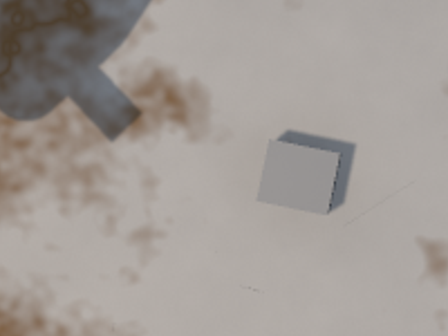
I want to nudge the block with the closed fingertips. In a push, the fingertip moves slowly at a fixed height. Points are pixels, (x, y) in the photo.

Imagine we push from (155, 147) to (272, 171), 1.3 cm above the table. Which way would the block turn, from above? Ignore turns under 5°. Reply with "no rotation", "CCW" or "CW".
no rotation

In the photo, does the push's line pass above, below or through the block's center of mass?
Through it

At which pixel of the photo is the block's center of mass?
(300, 176)
